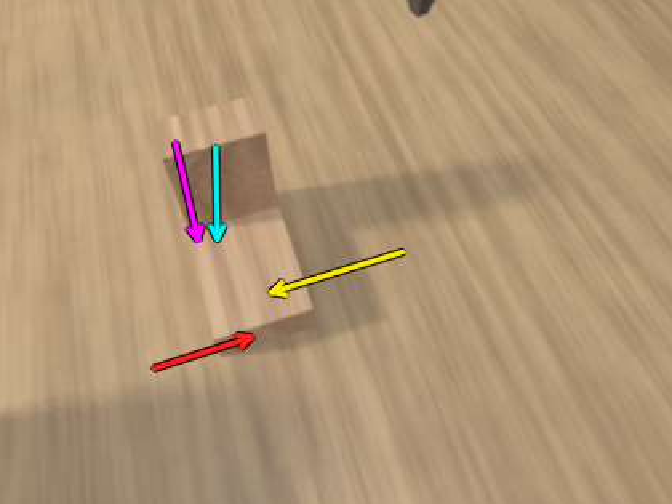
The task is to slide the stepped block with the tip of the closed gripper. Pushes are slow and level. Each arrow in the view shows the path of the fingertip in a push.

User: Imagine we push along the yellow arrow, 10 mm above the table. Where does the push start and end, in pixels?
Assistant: From (403, 251) to (271, 292)

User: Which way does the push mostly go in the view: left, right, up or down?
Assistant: left

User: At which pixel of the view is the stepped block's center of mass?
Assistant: (233, 216)

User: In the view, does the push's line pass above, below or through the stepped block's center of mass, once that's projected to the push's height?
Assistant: Below it

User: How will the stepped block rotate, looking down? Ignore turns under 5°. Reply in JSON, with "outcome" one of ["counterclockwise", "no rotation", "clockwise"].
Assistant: {"outcome": "clockwise"}
